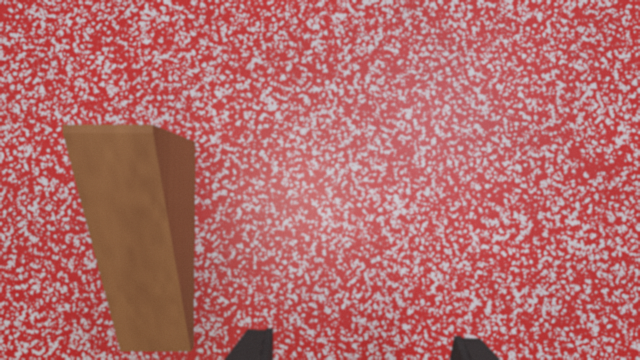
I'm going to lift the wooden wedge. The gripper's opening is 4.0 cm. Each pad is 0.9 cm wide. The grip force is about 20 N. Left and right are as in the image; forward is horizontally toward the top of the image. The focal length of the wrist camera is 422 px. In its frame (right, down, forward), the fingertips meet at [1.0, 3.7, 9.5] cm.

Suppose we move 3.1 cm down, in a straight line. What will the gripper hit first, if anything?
Nothing

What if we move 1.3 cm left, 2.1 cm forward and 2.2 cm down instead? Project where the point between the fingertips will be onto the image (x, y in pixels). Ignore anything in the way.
[308, 240]

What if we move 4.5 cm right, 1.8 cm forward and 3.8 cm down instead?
[494, 245]

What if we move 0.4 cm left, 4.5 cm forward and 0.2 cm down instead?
[345, 148]

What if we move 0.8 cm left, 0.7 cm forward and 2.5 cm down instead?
[326, 289]
